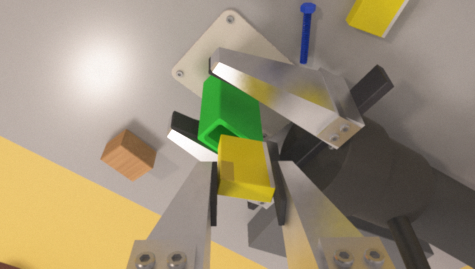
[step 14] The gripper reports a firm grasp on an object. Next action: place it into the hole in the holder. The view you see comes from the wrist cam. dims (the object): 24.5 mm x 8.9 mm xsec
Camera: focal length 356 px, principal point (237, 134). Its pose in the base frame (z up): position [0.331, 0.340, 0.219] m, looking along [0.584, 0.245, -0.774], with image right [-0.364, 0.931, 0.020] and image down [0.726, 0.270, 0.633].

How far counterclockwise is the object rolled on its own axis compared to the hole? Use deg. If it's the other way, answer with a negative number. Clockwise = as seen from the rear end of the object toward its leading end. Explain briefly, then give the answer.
Across its leading end, its midline runs from (220, 141) to (263, 149)
Matched to the hole, that would run from (225, 132) to (258, 157)
So it's rolled about 30° counterclockwise
=> 30
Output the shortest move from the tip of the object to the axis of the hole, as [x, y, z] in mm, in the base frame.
[6.7, -3.3, 0.0]
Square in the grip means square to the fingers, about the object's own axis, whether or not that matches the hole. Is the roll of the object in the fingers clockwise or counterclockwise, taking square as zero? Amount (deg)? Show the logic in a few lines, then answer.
Across its leading end, its midline runs from (220, 141) to (263, 149)
Square in the fingers, that would run from (219, 145) to (264, 145)
So it's rolled about 12° clockwise
=> clockwise, 12 degrees
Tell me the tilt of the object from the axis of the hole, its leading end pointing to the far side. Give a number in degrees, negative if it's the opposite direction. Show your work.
Leading end at (242, 145)
30 mm back along its center line: (245, 178)
If it were straight, that would be at (244, 187)
The difference has a component of 8.6 px to the near side
At about 1.49 px/mm, that's 8.6 / 1.49 = 5.8 mm
Its rear end leans asin(5.8 / 30) = 11° that way, so its leading end points to the far side
=> 11
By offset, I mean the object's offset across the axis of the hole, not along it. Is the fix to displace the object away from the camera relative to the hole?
Yes
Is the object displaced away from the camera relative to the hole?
No
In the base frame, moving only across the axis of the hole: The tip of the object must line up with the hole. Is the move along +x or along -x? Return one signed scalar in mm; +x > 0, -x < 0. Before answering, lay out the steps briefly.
Move right ≈ -5.6 mm, along [-0.38, 0.92, 0.00]
Move to the far side ≈ 4.9 mm, along [0.92, 0.38, 0.00]
x: -5.6 × -0.38 + 4.9 × 0.92 = 6.6 mm
=> 6.6
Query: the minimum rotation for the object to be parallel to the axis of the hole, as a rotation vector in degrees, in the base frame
[-3, 11, 0]
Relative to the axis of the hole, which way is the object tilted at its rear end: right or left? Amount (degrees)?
right, 1 degree
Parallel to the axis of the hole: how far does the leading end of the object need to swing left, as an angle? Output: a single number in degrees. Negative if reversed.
-1
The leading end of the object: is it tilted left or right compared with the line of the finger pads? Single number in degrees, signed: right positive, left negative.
0
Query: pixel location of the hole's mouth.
(231, 144)
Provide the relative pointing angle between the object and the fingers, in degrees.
0 degrees
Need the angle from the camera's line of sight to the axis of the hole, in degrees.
41 degrees
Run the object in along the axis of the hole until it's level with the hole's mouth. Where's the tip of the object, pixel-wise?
(241, 137)
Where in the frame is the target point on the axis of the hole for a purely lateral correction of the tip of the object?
(231, 152)
